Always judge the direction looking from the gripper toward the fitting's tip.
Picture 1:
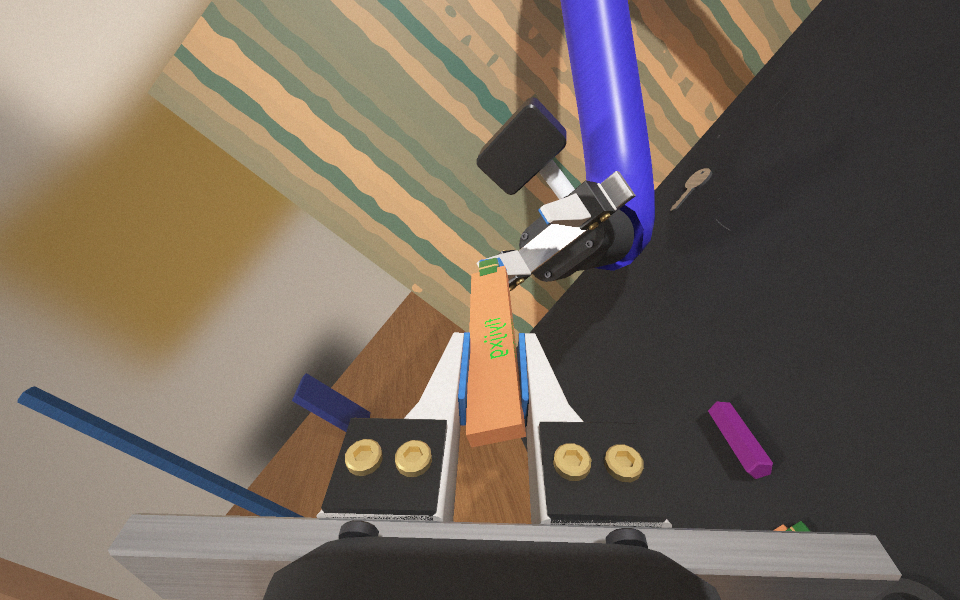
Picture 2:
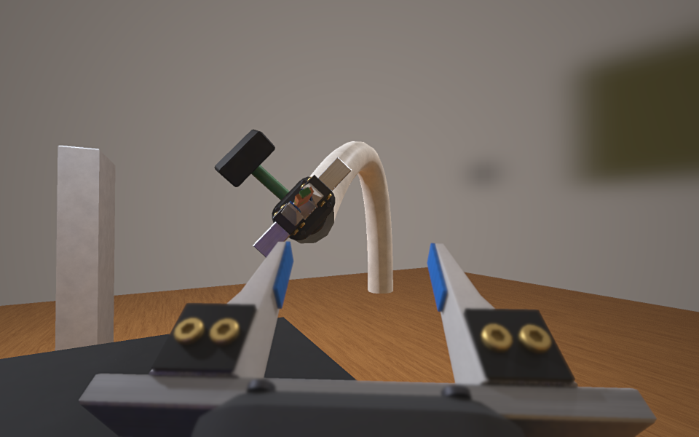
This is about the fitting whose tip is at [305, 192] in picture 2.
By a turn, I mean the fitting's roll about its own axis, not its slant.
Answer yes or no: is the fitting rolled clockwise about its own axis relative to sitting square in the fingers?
no
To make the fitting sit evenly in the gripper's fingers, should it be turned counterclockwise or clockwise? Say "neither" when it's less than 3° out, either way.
clockwise
